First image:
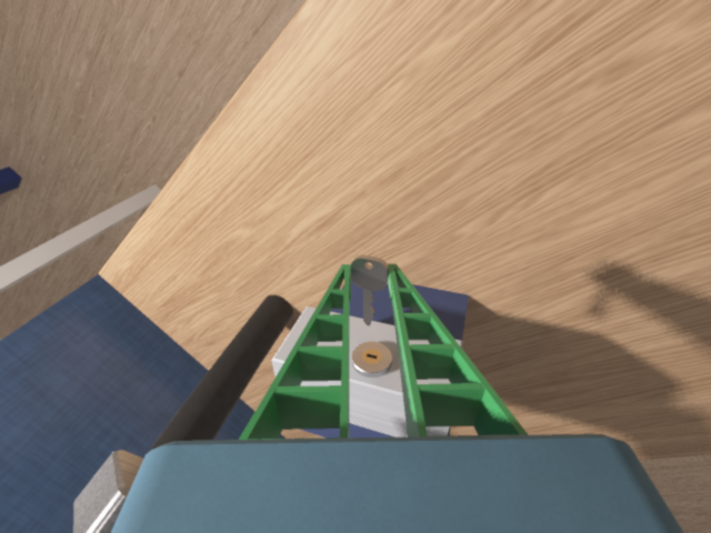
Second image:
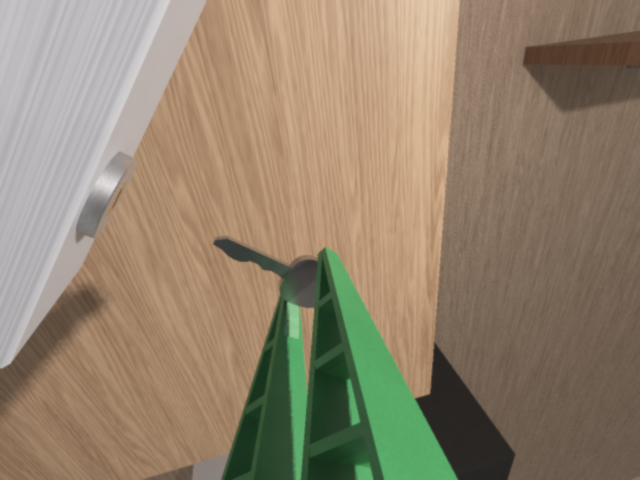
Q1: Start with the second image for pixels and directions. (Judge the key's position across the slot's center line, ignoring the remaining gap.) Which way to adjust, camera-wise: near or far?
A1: Far.
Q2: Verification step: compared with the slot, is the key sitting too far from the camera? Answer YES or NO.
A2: NO
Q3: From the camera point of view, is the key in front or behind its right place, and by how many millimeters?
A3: In front, 2.7 mm
